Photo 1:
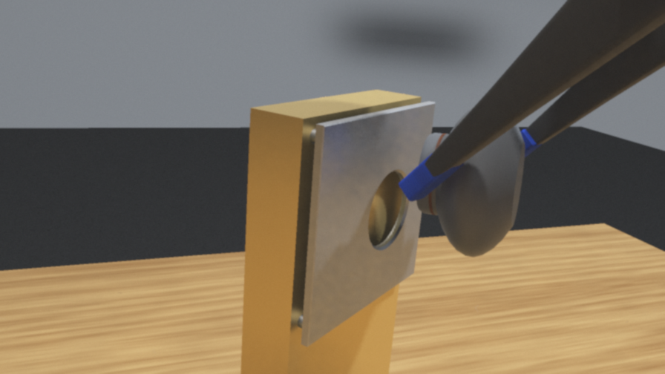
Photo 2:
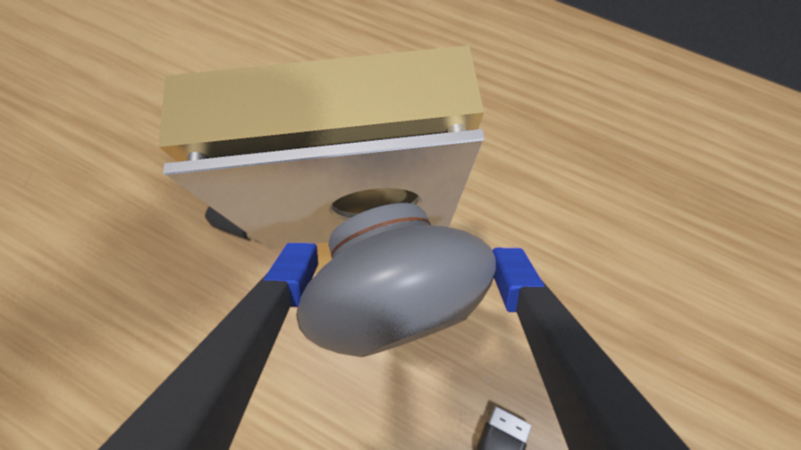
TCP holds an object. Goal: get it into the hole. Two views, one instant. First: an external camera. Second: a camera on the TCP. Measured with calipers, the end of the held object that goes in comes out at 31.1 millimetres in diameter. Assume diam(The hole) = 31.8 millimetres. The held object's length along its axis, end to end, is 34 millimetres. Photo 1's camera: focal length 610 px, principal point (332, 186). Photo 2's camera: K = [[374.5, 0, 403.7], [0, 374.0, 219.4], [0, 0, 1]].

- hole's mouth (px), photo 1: (390, 210)
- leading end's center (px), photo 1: (426, 172)
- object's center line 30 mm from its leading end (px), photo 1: (506, 183)
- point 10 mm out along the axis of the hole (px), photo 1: (412, 216)
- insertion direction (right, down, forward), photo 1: [-0.82, -0.22, 0.52]
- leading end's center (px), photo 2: (376, 227)
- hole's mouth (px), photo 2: (376, 207)
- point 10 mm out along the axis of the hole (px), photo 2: (379, 233)
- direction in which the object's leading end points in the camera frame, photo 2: [-0.33, -0.88, 0.34]
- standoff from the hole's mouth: 13.6 mm
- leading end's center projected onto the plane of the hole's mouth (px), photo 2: (372, 186)
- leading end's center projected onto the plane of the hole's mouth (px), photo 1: (395, 165)
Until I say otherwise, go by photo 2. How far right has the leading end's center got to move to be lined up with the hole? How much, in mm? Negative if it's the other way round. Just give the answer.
+0.5
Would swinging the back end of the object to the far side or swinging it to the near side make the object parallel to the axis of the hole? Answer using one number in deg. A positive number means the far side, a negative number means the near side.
+3
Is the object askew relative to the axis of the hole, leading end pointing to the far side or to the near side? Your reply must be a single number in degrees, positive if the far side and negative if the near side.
+3
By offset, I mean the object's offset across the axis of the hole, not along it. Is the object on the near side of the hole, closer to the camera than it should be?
Yes
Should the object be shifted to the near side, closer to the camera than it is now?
No
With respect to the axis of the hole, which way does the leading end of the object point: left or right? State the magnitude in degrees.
left, 12 degrees
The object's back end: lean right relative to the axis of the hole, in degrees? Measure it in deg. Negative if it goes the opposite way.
+12
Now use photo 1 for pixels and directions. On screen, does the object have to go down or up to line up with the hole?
Down
